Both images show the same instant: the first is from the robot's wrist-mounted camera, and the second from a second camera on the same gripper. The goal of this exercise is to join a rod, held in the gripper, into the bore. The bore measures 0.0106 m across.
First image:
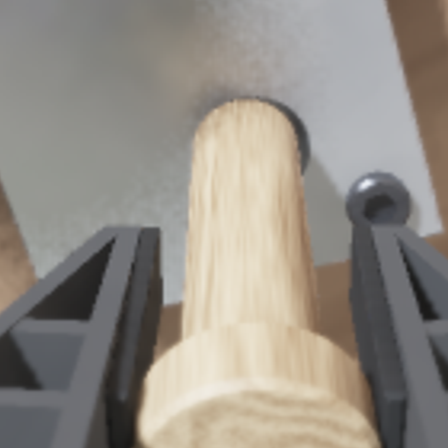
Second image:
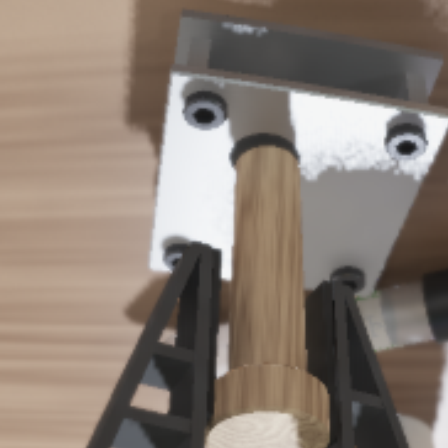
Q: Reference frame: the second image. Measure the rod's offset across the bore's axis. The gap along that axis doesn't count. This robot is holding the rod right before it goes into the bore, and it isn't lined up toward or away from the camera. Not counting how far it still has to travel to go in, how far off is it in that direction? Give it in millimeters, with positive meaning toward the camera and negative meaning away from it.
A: -1.0 mm

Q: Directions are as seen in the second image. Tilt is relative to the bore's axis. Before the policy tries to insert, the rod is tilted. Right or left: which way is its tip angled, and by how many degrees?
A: Left, 1.7 degrees

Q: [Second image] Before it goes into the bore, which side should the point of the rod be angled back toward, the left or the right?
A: It should be angled back toward the right.

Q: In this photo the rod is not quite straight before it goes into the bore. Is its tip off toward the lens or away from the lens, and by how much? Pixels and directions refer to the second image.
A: Away from the lens, 3.5°

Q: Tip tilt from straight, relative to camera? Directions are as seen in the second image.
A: 3.5° away from the camera.
